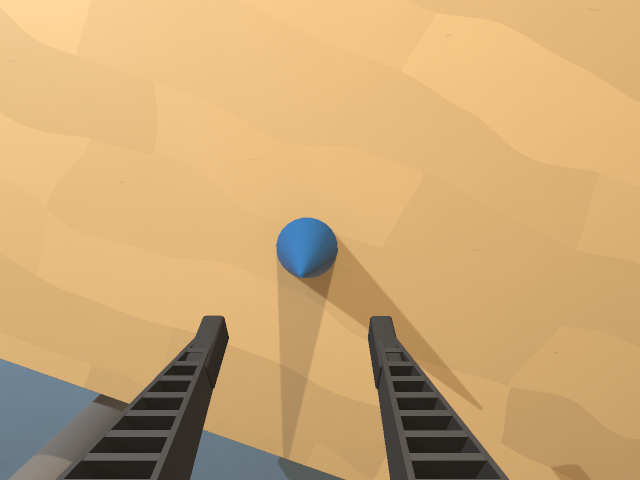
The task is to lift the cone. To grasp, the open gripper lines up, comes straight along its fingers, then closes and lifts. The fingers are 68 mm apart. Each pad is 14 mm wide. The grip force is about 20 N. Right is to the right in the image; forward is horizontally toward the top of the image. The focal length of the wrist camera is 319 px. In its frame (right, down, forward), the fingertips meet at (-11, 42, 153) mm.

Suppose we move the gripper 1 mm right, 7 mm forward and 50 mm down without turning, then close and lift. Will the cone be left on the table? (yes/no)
yes

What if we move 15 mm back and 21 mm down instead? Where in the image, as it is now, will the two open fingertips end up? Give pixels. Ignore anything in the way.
(239, 336) and (362, 336)

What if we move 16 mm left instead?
(193, 327) and (335, 327)

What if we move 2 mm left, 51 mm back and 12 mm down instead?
(234, 407) and (360, 408)

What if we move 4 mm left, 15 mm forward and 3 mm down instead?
(219, 294) and (360, 294)

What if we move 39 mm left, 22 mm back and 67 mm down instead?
(199, 317) and (297, 317)

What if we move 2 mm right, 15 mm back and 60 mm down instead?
(256, 311) and (357, 311)

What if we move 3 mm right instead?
(232, 327) and (374, 327)
